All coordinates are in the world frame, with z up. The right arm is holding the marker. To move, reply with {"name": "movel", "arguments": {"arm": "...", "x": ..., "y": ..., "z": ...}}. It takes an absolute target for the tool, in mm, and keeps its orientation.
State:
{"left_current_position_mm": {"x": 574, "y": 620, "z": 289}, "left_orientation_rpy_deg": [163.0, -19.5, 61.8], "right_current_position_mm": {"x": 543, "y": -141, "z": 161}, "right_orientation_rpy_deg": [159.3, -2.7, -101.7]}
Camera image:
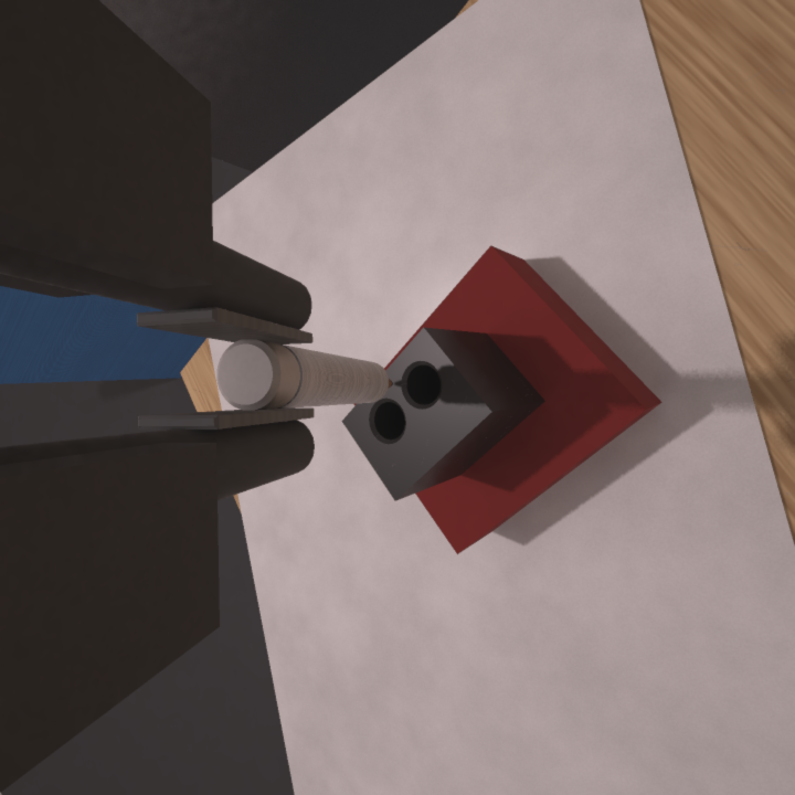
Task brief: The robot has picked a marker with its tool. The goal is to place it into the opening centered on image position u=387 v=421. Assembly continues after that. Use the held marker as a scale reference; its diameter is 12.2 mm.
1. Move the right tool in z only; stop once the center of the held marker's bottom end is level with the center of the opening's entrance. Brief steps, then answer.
Now at {"x": 543, "y": -141, "z": 161}
Move by {"x": 0, "y": 0, "z": -1}
x: 543 + 0 = 543
y: -141 + 0 = -141
z: 161 - 1 = 160
=> {"name": "movel", "arguments": {"arm": "right", "x": 543, "y": -141, "z": 160}}
